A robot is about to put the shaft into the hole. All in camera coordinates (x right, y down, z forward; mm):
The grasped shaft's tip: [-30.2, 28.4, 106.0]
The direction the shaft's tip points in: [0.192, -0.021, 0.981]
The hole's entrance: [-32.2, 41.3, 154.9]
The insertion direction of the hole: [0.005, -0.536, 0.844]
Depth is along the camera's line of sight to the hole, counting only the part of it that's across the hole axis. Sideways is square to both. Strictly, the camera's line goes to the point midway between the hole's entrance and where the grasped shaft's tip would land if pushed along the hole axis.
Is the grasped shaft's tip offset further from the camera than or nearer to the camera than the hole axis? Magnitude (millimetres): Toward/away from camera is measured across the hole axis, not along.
nearer, 36 mm
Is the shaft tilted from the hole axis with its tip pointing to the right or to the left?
right
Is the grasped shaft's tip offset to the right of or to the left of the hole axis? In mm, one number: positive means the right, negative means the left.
-9
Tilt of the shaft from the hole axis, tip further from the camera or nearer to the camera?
further
